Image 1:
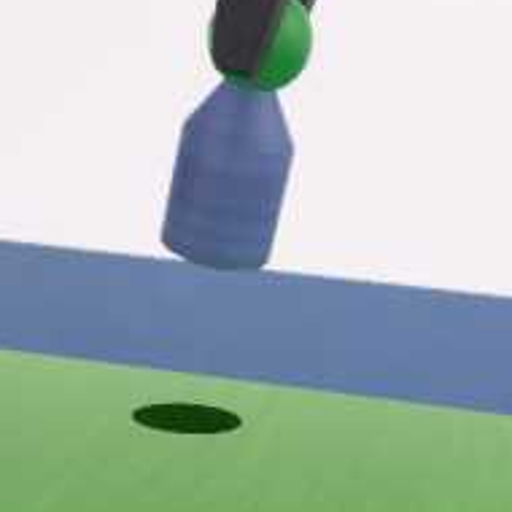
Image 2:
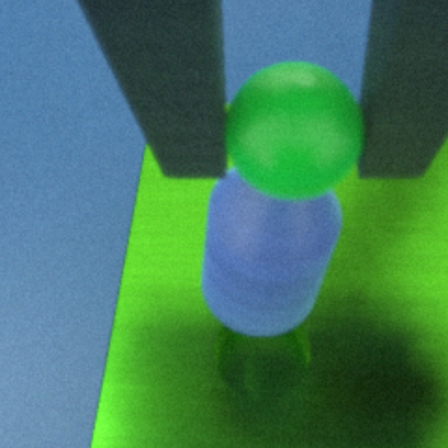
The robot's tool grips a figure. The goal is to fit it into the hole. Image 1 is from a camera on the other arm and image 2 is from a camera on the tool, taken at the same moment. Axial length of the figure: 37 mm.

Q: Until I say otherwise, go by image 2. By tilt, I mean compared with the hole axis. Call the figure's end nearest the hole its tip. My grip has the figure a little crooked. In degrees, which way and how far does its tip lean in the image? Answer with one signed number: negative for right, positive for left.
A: 7°
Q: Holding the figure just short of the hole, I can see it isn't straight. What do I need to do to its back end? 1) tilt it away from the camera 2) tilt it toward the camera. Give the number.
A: 2
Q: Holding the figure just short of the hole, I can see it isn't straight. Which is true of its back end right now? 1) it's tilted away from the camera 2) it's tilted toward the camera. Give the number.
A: 1
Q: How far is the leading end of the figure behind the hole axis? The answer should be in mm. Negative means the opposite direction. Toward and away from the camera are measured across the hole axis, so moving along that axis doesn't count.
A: 2
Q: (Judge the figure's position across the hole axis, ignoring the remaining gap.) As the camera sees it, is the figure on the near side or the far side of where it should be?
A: the far side
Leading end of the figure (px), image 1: [214, 251]
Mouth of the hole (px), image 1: [187, 418]
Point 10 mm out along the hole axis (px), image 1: [191, 350]
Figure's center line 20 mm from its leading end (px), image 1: [244, 111]
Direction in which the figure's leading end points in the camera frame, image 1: [-0.23, 0.90, 0.37]
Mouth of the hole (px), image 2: [262, 349]
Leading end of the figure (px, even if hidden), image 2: [258, 283]
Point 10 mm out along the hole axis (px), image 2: [262, 330]
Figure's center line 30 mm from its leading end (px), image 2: [294, 128]
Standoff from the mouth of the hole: 24 mm
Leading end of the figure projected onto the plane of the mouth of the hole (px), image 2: [259, 336]
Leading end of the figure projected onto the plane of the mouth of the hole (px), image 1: [202, 418]
